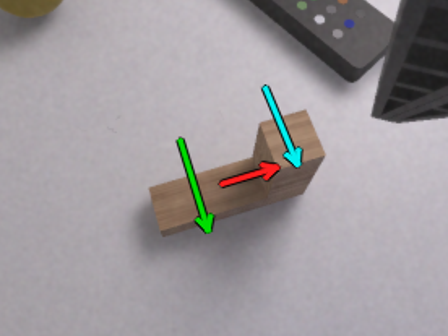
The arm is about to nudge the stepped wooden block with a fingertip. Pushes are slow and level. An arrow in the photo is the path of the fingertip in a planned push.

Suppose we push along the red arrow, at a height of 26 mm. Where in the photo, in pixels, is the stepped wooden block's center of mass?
[252, 176]

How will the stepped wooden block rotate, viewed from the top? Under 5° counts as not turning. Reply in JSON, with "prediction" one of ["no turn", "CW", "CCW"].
{"prediction": "no turn"}
